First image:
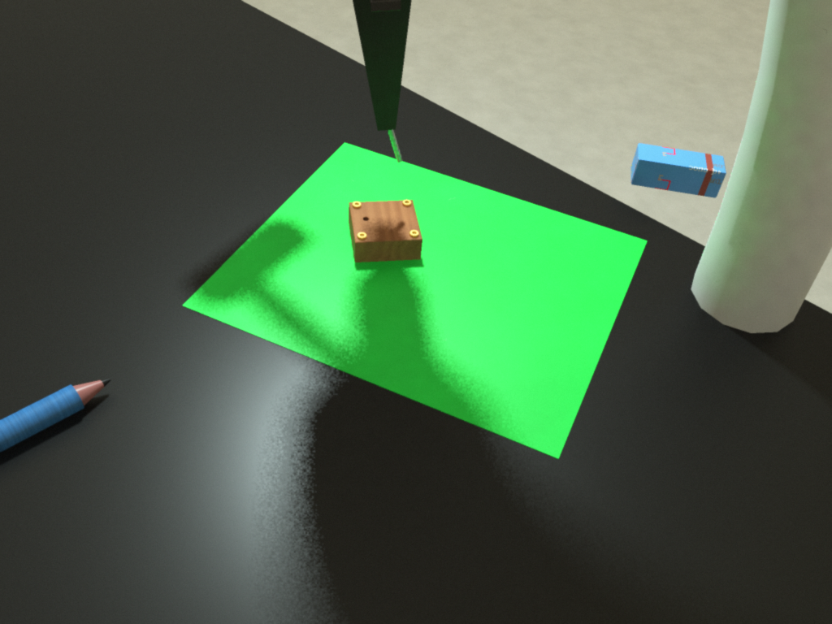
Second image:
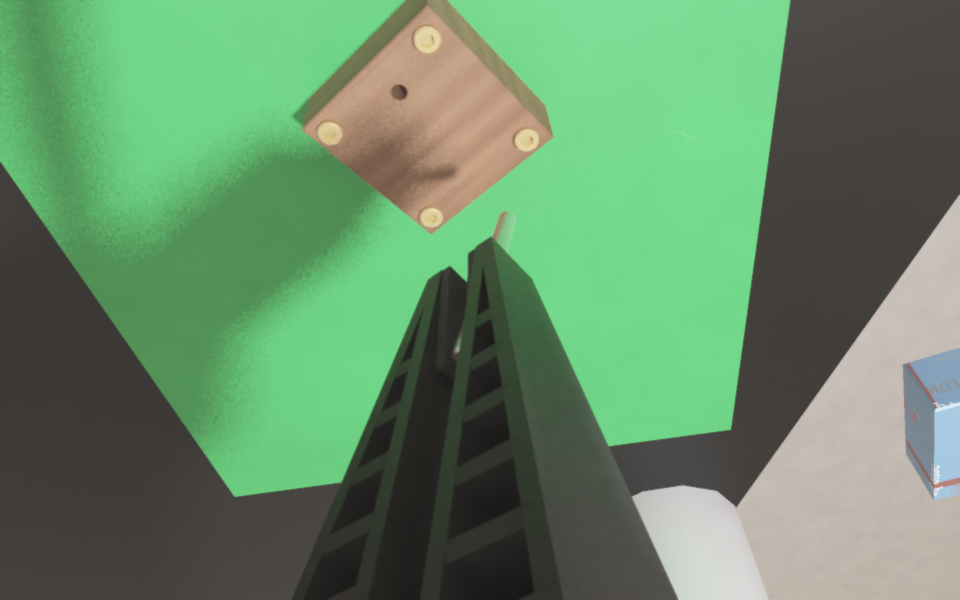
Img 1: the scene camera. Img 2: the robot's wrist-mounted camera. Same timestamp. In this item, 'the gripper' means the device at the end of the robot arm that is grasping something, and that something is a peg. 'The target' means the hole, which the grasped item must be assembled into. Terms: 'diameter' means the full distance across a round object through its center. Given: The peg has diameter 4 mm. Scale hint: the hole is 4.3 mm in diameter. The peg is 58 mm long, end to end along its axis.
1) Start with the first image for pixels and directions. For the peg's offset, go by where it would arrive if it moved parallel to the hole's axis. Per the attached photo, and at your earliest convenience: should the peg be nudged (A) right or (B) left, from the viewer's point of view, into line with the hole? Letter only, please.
B
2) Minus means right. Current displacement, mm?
-23 mm
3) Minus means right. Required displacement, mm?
23 mm
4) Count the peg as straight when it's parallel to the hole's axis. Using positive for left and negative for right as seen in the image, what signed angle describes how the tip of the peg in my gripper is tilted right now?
-17°
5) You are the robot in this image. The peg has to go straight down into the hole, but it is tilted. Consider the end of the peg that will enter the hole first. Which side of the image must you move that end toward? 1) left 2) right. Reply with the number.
1
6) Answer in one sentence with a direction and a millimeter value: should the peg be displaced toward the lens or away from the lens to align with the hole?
It should be displaced 15 mm toward the lens.
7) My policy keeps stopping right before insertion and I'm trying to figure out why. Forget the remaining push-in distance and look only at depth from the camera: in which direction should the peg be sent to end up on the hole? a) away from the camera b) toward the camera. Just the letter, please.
b
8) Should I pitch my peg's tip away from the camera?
No.
